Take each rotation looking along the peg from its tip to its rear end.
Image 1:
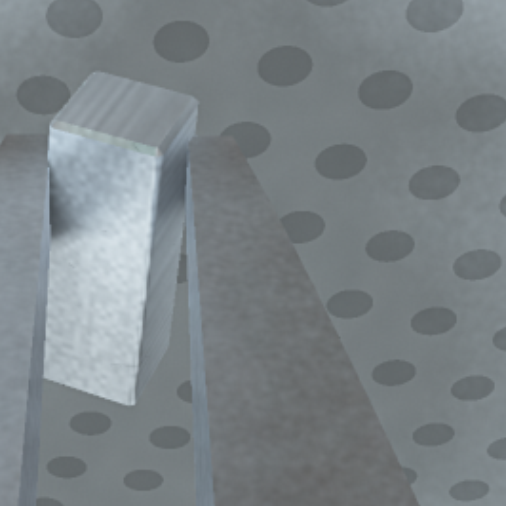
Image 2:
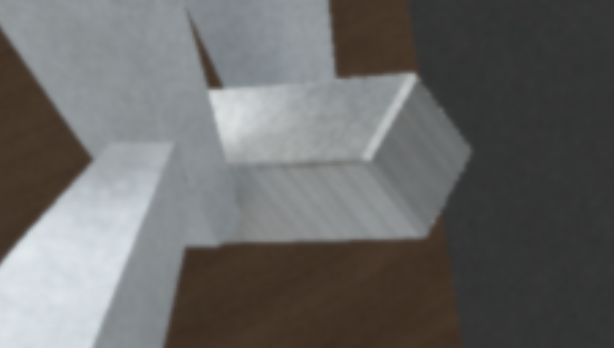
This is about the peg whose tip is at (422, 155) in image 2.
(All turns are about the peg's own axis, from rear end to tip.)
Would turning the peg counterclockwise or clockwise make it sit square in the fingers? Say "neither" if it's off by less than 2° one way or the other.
Clockwise

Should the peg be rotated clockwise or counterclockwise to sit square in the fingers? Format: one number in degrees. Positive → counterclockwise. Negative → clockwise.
-21
